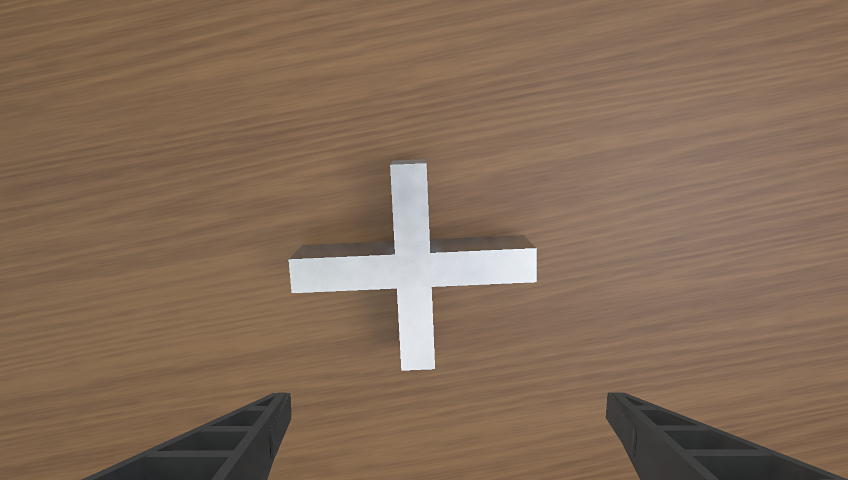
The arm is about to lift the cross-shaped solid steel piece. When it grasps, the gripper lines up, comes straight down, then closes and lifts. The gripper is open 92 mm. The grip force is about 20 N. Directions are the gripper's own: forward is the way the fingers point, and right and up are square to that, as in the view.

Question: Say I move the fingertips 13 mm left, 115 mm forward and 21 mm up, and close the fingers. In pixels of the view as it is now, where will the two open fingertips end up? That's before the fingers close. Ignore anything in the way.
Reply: [313, 248] and [503, 249]

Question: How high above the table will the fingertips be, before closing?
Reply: 39 mm

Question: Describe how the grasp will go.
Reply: The fingers miss it, and close on air.
